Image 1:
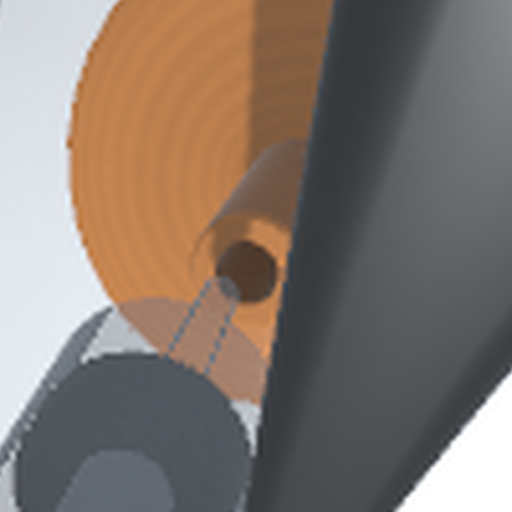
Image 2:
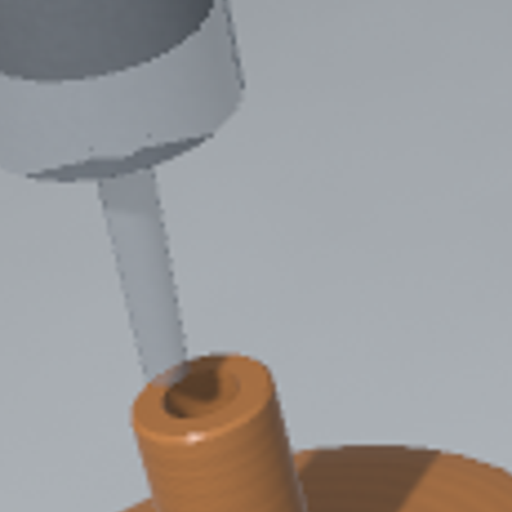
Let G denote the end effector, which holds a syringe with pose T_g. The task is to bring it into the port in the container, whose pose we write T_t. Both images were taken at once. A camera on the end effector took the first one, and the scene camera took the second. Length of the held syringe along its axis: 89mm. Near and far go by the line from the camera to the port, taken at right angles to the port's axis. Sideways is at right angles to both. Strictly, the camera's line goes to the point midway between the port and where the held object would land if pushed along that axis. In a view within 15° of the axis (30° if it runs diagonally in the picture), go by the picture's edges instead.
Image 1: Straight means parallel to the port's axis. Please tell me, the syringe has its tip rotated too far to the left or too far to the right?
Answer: Too far to the left.
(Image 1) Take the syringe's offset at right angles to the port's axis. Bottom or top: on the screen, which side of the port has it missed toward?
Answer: bottom
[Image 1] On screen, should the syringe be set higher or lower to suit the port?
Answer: higher
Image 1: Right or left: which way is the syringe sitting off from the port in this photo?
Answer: left
